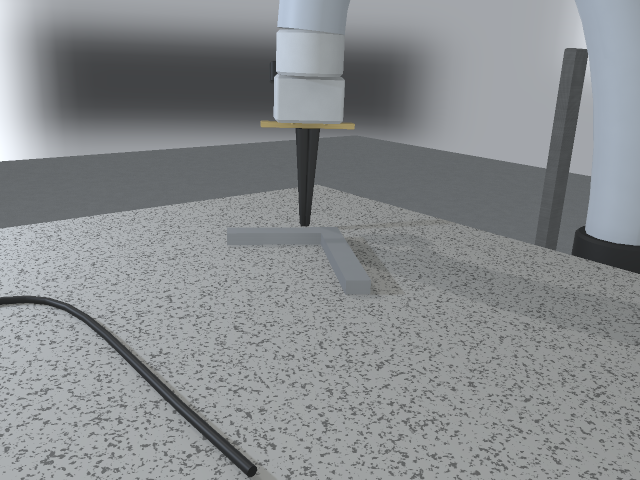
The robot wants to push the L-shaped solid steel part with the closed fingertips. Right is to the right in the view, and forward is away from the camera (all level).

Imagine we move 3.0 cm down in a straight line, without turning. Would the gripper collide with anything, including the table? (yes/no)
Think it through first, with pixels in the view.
Path of the gripper's tip: [304, 225] to [303, 250]
Height above the table: 0.6 cm to -2.4 cm
After 0.6 cm, a finger hits the table at [304, 229].
Answer: yes
